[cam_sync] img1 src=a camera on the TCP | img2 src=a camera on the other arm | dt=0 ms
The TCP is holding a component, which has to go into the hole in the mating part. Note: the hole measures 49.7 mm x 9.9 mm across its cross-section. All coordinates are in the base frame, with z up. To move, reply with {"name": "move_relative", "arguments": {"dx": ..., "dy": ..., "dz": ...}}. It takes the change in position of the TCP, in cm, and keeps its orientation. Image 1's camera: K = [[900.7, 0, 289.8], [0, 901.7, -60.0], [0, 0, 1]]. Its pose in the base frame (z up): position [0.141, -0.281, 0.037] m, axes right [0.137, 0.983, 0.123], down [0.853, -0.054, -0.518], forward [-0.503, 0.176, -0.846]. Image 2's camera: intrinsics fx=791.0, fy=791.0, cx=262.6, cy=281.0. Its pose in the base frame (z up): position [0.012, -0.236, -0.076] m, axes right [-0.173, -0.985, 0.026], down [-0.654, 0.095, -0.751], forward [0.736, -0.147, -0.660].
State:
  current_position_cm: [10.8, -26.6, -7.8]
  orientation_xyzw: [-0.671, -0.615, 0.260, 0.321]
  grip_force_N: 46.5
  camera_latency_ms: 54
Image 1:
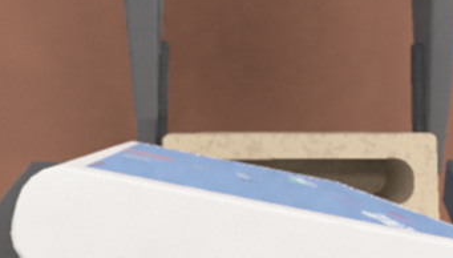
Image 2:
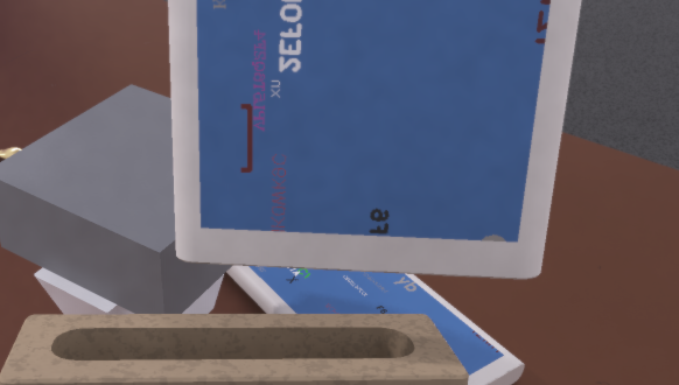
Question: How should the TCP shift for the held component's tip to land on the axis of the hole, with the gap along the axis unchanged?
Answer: {"name": "move_relative", "arguments": {"dx": 0.2, "dy": 1.5, "dz": 0.0}}
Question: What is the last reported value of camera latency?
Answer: 54 ms
